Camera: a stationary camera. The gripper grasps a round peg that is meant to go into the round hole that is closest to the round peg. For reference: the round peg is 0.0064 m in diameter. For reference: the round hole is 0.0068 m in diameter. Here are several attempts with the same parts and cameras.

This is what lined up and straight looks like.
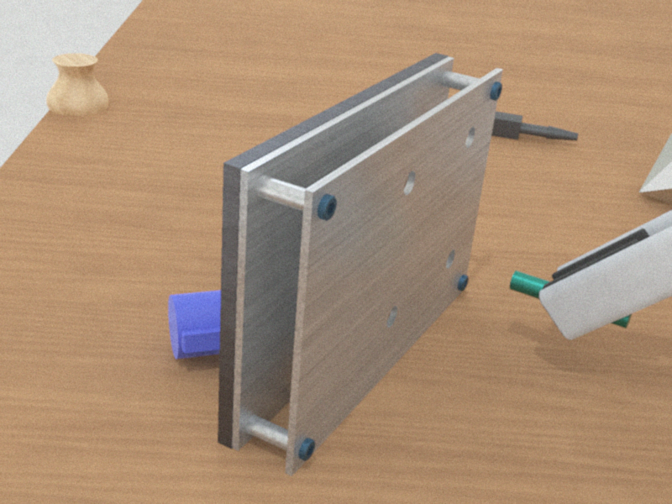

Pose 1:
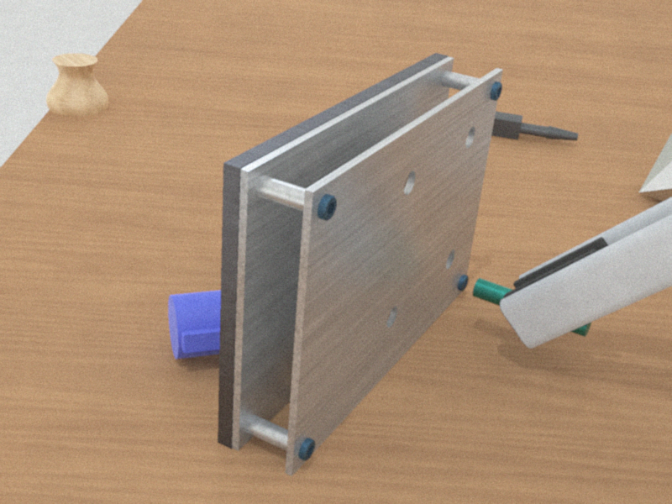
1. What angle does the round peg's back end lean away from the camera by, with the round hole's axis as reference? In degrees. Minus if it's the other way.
-2
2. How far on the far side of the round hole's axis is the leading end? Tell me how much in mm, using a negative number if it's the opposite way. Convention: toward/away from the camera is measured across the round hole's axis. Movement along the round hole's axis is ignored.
-0.8

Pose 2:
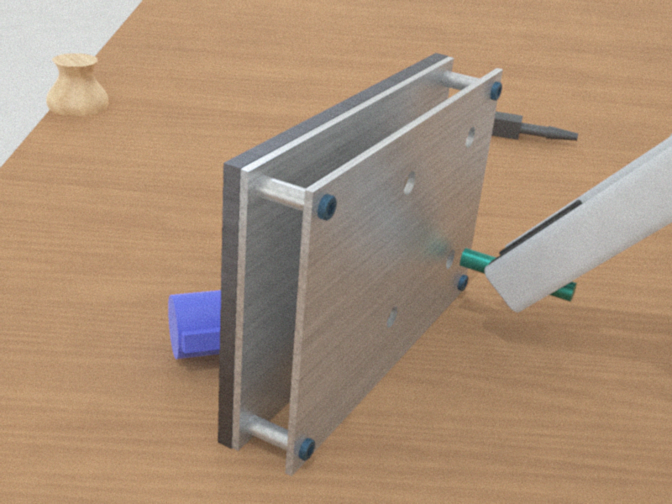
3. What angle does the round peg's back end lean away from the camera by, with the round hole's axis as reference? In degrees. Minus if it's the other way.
3
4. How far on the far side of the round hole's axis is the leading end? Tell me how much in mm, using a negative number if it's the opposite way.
2.9

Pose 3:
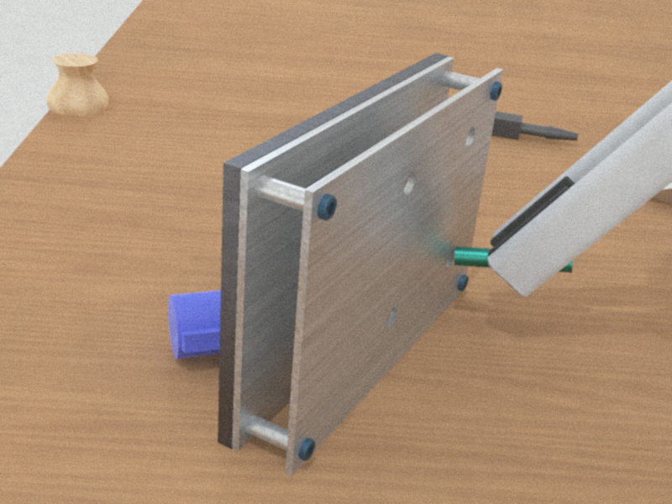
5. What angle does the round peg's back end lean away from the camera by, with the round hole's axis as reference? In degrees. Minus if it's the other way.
10
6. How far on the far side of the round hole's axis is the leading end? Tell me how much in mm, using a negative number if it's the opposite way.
0.4

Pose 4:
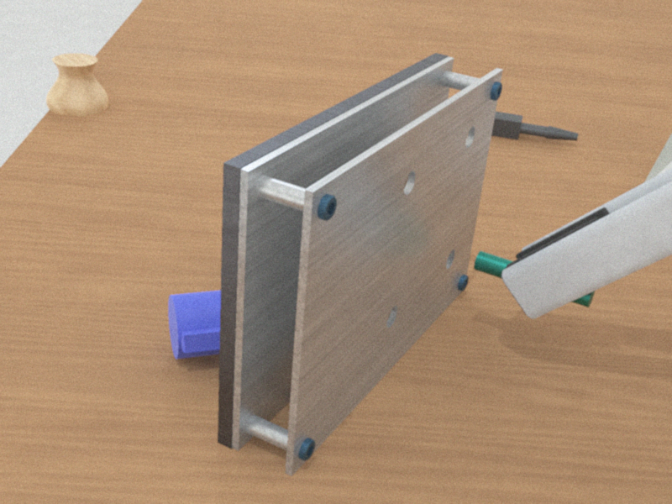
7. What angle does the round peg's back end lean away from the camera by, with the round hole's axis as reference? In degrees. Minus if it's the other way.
0
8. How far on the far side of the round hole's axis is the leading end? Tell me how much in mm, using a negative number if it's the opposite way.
-3.6
